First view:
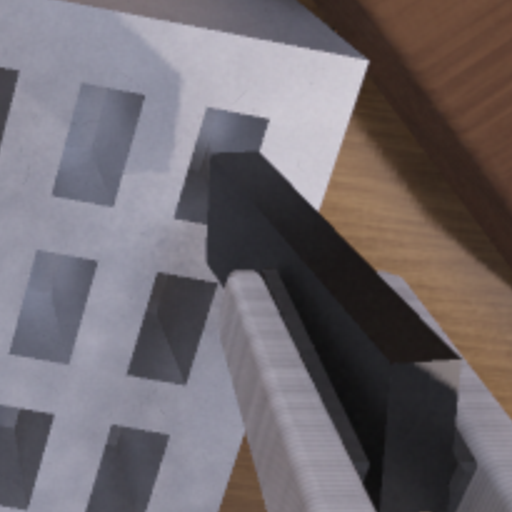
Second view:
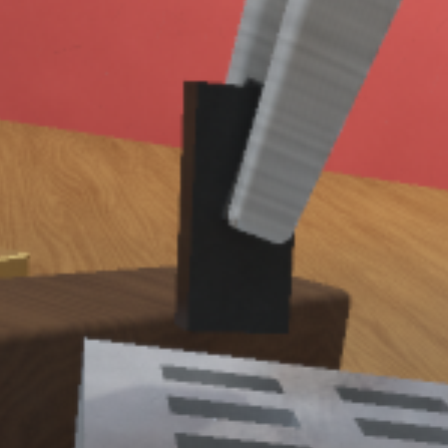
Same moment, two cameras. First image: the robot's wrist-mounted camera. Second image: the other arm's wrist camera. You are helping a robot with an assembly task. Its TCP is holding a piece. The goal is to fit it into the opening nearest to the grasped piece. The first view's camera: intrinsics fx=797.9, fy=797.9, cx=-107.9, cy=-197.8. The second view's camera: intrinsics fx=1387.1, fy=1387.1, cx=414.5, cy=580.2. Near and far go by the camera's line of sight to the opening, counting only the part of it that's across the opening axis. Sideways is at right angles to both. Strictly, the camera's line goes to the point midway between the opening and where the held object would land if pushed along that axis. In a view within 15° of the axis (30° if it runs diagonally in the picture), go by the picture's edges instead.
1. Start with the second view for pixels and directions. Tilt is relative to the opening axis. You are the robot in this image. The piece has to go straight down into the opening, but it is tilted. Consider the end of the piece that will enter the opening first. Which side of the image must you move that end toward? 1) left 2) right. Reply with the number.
1
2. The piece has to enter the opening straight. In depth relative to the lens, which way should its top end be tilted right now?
Toward the lens
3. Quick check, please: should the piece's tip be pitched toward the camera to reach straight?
No
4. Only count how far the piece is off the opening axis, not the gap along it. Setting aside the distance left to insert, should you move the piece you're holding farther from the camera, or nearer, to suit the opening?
Farther
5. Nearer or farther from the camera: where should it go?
farther
